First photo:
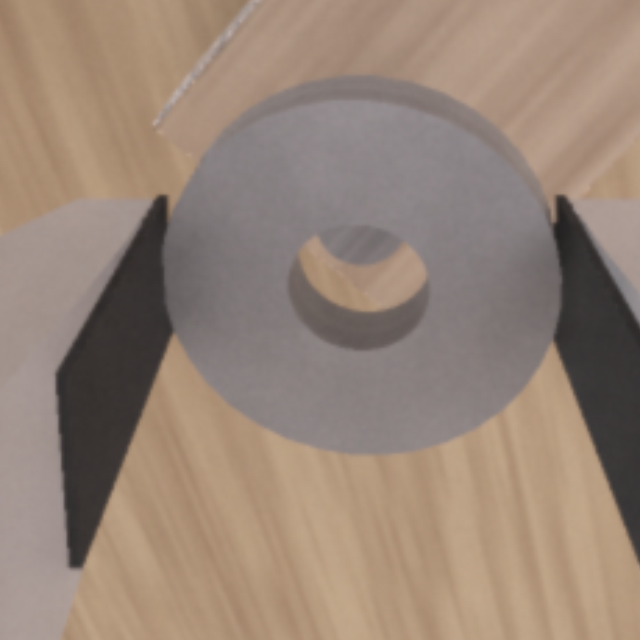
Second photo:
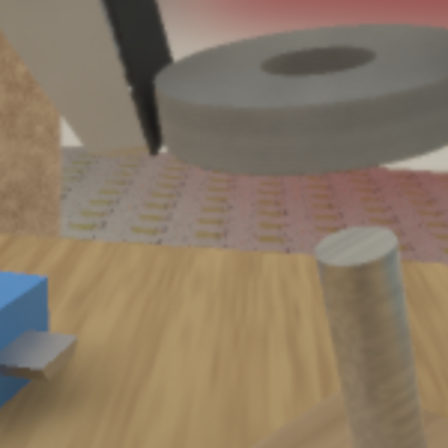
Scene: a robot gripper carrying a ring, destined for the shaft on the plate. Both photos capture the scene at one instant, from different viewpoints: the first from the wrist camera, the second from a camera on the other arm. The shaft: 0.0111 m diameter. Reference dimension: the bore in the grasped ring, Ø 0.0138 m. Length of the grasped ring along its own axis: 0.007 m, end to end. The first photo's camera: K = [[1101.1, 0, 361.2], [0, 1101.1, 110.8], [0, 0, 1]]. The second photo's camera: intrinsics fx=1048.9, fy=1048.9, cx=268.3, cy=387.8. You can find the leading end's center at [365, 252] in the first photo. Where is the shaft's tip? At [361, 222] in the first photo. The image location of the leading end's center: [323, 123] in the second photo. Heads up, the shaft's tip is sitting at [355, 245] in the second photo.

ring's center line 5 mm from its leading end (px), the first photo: [360, 276]
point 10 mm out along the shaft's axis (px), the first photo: [360, 256]
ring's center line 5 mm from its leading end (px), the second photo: [319, 81]
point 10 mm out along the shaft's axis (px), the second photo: [344, 175]
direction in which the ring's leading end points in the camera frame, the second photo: [0.11, 0.86, 0.49]
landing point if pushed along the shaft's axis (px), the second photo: [346, 260]
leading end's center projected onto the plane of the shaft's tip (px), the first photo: [367, 190]
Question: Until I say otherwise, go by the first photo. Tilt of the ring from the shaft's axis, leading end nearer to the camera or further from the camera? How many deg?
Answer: 5° nearer
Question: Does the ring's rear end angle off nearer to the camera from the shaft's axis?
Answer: no
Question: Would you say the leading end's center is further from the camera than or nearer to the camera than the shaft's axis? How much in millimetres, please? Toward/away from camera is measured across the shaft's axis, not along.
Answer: 4 mm nearer
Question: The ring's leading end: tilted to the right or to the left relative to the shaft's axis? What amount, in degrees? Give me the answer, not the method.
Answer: 4° right
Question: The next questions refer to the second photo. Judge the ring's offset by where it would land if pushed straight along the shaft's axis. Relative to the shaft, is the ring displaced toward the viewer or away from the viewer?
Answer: Toward the viewer
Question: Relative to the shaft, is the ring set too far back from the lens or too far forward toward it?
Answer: Too far forward toward the lens, 4 mm.
